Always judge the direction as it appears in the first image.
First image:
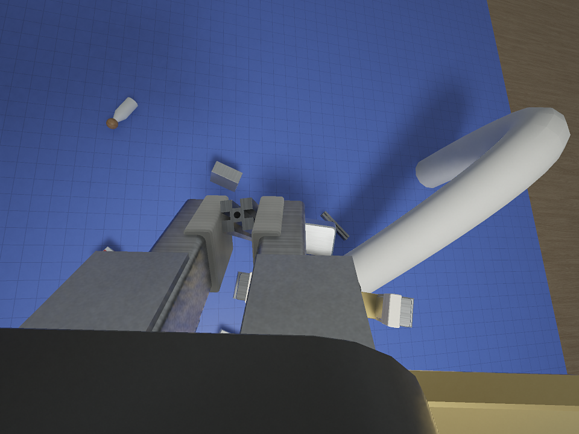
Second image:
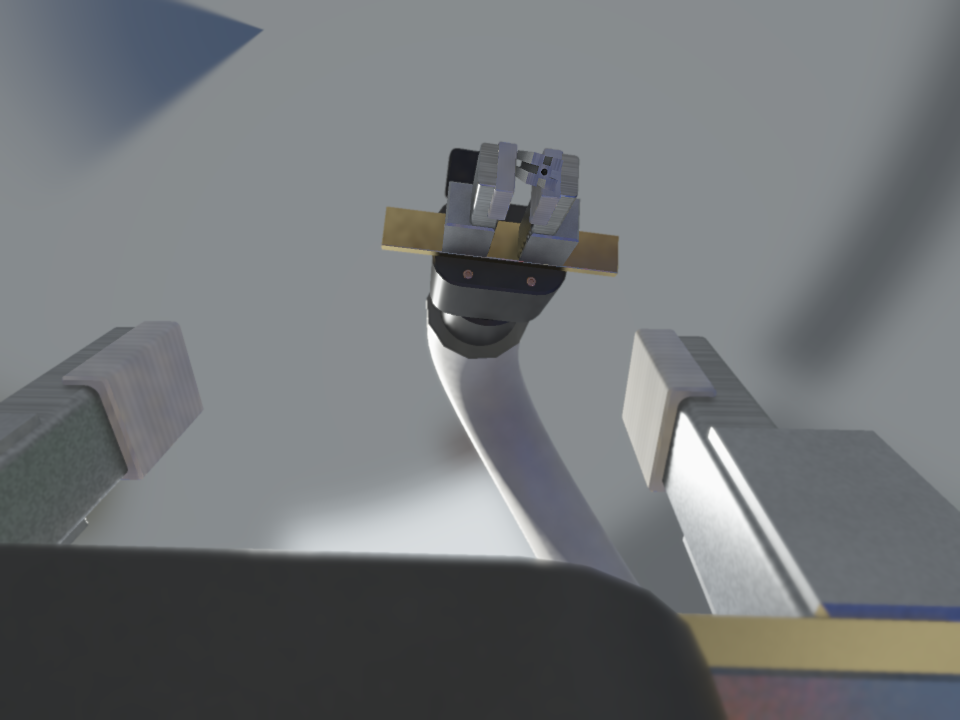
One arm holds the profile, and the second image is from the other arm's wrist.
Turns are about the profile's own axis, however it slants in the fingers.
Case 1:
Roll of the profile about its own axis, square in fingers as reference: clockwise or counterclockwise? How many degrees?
counterclockwise, 7°
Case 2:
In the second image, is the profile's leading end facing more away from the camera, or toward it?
toward
